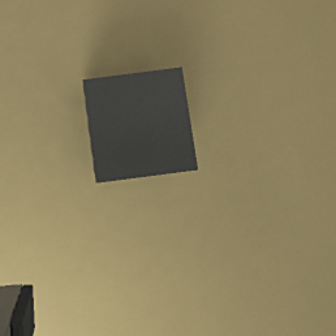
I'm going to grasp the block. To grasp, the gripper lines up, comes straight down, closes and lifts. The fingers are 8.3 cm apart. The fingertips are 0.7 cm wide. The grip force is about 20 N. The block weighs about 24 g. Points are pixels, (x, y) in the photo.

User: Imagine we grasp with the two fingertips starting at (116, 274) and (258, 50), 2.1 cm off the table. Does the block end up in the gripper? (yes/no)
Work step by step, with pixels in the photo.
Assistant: Way in: clear.
The fingers overlap it by 0.7 cm from their tips.
They meet a corner or a slope.
That's too steep for friction to hold.
Answer: no
